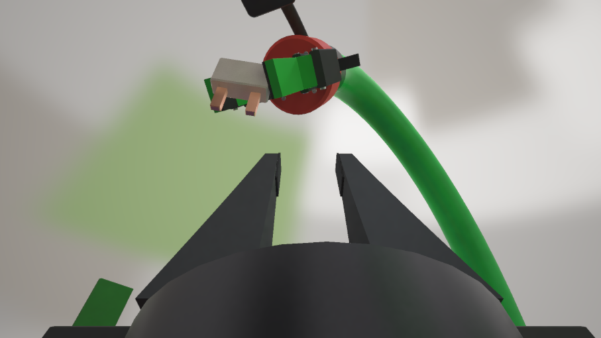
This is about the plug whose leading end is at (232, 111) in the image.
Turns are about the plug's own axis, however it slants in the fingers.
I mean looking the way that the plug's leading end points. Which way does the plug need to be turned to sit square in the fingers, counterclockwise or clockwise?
clockwise
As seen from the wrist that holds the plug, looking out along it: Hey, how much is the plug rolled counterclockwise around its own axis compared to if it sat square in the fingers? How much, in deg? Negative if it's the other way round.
27.4
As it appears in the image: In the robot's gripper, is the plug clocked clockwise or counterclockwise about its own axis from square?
clockwise
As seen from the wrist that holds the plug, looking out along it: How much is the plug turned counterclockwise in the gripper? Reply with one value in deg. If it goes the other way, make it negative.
27.4
